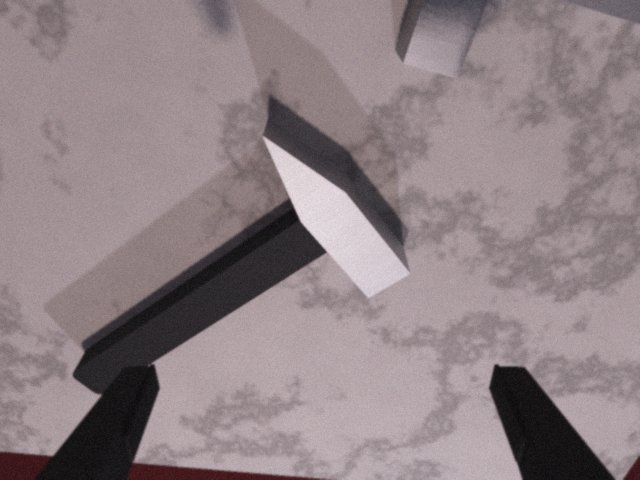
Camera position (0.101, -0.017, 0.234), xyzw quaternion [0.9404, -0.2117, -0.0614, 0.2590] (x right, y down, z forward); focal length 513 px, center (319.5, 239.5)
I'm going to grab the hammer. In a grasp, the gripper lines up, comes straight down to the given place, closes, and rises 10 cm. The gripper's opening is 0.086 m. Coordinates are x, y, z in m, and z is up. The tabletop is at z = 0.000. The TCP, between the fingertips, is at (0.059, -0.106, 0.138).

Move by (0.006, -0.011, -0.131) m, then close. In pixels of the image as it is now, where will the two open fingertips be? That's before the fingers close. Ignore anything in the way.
(255, 187) and (433, 187)

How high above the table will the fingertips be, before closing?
0.007 m

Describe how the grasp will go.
It's held firmly, and lifts cleanly.

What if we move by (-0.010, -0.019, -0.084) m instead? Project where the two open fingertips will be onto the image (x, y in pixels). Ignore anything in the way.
(218, 265) and (423, 265)

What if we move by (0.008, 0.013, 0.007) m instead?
(147, 352) and (518, 352)

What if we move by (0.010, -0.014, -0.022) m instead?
(232, 342) and (517, 342)

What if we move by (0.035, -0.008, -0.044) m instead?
(300, 257) and (566, 256)
